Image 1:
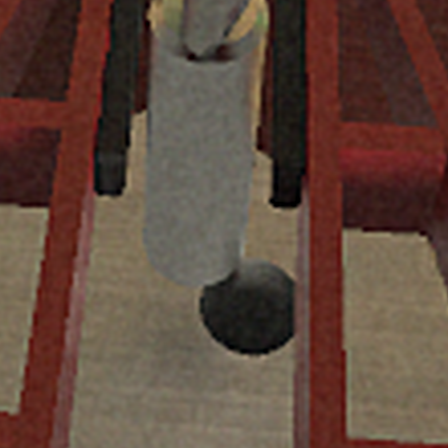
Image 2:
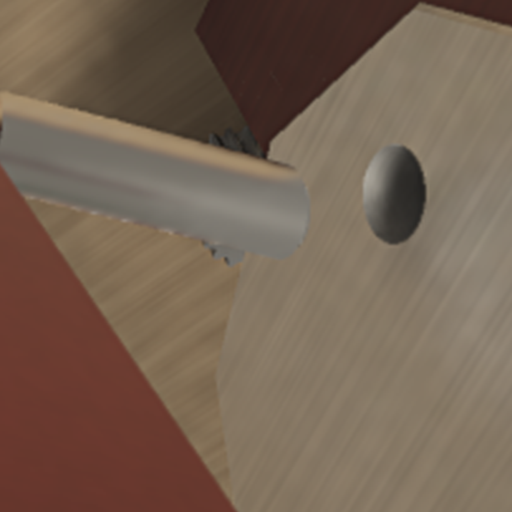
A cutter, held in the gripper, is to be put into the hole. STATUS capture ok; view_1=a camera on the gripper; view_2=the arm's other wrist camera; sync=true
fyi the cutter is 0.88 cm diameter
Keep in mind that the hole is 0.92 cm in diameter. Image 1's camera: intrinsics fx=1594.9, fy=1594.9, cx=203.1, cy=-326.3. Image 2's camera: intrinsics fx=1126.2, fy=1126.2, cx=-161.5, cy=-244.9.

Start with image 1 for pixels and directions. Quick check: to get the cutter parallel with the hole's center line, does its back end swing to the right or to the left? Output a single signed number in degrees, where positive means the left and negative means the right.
0
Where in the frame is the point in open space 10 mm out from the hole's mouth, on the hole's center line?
[258, 244]
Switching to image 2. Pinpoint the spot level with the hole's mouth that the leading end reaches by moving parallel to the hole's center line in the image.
[364, 232]
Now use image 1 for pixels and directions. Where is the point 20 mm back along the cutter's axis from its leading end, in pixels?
[203, 106]
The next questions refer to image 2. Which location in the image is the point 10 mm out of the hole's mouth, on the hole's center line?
[298, 169]
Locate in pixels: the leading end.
[289, 213]
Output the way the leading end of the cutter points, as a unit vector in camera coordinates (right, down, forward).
[0.96, 0.27, 0.11]
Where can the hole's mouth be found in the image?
[393, 193]
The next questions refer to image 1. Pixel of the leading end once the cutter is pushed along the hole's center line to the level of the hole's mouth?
[190, 293]
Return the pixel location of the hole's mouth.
[251, 305]
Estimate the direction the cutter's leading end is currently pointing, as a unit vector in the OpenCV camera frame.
[-0.04, 0.77, 0.64]
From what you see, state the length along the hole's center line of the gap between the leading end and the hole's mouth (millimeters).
8.1
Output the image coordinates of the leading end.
[194, 244]
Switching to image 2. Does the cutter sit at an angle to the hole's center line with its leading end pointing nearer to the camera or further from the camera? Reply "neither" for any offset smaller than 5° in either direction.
neither
